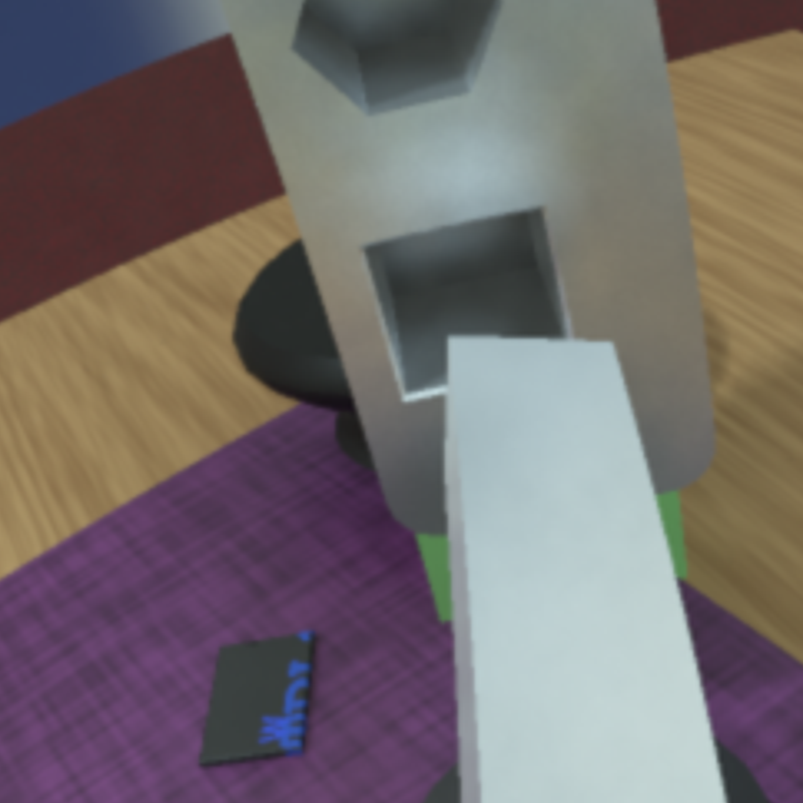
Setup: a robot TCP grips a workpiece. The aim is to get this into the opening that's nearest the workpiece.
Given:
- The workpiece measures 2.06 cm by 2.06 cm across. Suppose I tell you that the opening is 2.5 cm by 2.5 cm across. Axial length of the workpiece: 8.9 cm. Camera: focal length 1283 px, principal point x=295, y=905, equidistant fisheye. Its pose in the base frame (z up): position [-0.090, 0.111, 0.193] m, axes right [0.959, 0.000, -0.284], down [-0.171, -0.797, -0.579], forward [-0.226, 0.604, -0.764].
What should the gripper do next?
Tilt the workpiece's back end 3.3° right, pivoting on its tip. Roll it 13.8° counterclockwise, as seen from its back end. Shift the workpiece 0.4 cm left and 0.6 cm to the near side. Then slide it straight in.
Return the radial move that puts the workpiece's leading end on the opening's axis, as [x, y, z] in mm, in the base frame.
[-3.7, 0.0, 5.5]
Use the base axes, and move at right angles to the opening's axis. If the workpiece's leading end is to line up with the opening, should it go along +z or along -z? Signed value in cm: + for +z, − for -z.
0.6
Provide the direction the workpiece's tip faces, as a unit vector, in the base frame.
[0.06, 1.00, 0.01]
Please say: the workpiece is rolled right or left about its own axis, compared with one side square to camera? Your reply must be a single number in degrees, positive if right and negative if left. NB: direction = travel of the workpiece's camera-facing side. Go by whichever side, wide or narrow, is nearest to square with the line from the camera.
11.5
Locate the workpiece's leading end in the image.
x=525, y=406
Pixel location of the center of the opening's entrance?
x=472, y=305
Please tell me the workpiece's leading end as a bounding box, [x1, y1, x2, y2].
[444, 336, 612, 472]
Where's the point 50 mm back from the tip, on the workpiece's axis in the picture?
x=564, y=670
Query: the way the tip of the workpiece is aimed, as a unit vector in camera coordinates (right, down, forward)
[0.05, -0.81, 0.58]
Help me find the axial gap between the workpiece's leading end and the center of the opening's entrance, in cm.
2.1 cm
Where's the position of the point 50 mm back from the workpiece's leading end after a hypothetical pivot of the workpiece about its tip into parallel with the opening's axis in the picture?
x=591, y=661
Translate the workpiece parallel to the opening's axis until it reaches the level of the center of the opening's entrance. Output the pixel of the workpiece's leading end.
x=505, y=333
